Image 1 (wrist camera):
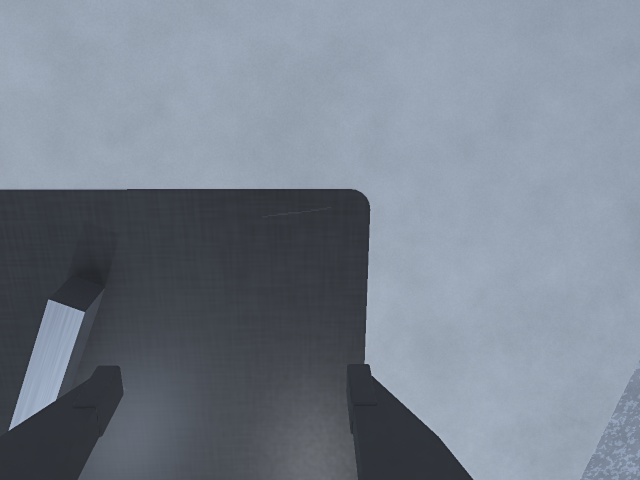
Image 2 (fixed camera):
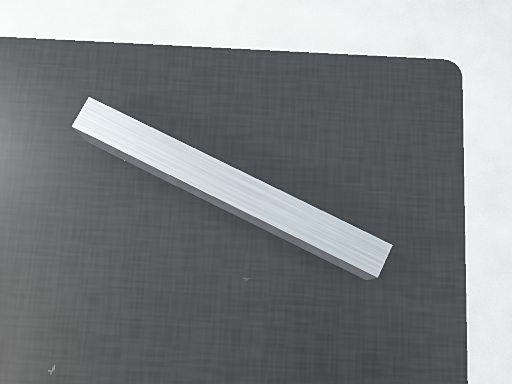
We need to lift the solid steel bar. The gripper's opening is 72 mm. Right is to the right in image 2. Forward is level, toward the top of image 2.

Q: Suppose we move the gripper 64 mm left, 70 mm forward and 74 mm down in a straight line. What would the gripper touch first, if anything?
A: Nothing
